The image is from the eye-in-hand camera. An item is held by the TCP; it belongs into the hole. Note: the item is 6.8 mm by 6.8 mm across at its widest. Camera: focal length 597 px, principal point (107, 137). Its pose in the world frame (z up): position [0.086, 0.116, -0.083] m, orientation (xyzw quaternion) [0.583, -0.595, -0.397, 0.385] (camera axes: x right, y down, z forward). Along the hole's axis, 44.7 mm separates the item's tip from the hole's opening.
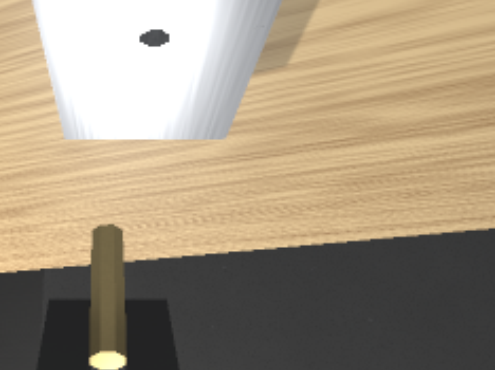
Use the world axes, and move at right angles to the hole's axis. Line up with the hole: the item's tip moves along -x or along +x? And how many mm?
9 mm +x
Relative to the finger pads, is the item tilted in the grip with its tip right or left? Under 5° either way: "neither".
neither
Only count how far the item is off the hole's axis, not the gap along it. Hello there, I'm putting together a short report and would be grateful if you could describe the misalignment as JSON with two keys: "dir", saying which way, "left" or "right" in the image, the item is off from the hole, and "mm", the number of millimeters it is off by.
{"dir": "left", "mm": 11}
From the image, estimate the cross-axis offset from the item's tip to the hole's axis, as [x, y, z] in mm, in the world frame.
[9.3, -11.2, 0.0]
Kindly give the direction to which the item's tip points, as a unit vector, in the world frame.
[-0.40, 0.02, -0.91]
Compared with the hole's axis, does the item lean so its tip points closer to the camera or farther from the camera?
farther
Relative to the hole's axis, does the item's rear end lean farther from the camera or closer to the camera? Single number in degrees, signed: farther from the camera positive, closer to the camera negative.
-23.8
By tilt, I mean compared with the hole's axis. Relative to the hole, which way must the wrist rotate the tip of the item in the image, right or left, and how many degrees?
Right, 1.5 degrees
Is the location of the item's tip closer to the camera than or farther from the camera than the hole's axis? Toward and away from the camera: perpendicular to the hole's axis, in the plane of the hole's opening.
farther
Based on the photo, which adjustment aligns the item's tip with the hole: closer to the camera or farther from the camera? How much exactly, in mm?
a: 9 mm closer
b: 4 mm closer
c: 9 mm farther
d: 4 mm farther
a
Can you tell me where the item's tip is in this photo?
(107, 234)
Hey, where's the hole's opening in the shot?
(155, 38)
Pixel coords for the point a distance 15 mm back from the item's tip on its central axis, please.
(107, 293)
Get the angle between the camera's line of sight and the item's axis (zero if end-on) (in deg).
52.5
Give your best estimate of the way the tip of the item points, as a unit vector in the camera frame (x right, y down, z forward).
[0.00, -0.69, 0.73]
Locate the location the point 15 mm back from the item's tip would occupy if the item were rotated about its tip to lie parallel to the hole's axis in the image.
(107, 304)
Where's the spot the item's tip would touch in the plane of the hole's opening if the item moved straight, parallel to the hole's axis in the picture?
(108, 58)
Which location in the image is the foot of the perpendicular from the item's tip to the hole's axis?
(160, 223)
